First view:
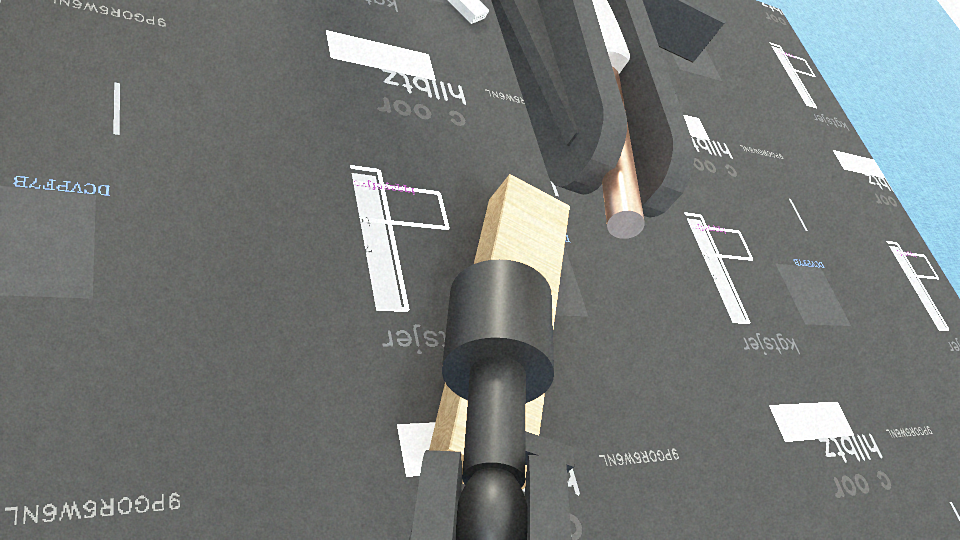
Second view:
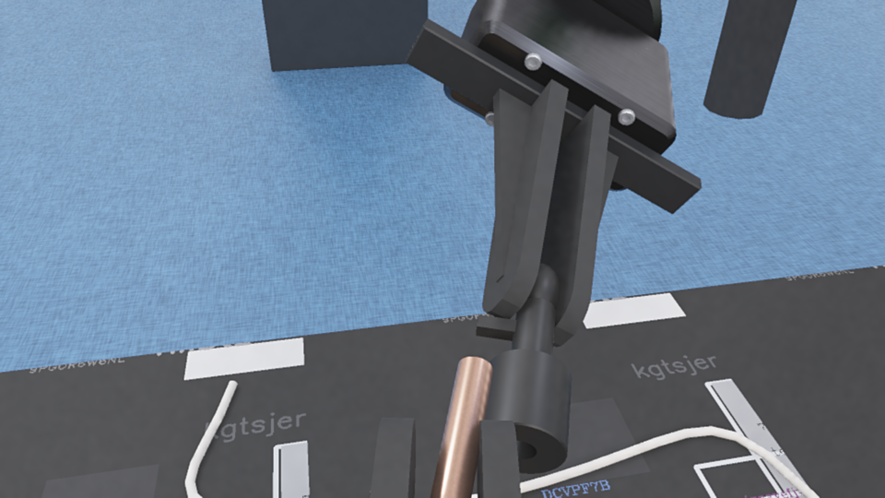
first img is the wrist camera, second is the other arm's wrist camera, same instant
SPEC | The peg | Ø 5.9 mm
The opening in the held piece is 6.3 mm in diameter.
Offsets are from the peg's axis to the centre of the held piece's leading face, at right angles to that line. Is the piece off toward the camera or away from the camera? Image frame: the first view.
away from the camera
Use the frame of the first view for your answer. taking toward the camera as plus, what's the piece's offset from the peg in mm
-14.6 mm
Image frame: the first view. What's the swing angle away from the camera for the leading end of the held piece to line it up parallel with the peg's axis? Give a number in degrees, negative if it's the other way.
0.3
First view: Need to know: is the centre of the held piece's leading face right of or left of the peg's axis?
left
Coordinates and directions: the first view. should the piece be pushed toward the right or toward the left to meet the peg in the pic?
toward the right
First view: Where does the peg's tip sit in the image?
[625, 224]
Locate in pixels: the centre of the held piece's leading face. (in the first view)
[500, 294]
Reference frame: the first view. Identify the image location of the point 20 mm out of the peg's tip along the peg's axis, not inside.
[639, 318]
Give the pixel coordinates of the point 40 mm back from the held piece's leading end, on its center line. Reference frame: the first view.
[492, 507]
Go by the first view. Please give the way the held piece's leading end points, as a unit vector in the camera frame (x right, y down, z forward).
[0.05, -0.70, 0.72]
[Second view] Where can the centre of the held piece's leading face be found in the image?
[520, 450]
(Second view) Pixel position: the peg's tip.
[475, 367]
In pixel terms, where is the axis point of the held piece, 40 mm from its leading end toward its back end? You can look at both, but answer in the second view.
[537, 297]
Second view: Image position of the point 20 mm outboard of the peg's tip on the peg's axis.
[491, 282]
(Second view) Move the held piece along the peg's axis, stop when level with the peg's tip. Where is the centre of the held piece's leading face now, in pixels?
[520, 451]
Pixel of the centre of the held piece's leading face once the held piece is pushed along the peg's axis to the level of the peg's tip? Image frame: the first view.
[500, 294]
